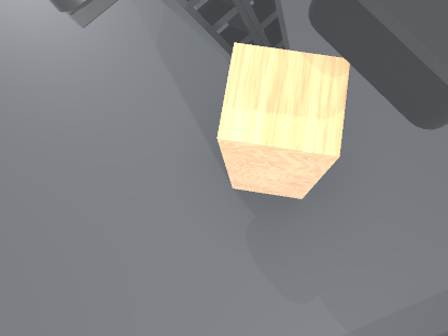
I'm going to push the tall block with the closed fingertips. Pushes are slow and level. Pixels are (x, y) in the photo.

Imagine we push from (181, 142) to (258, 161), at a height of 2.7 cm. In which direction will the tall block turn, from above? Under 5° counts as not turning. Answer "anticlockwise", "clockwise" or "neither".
anticlockwise
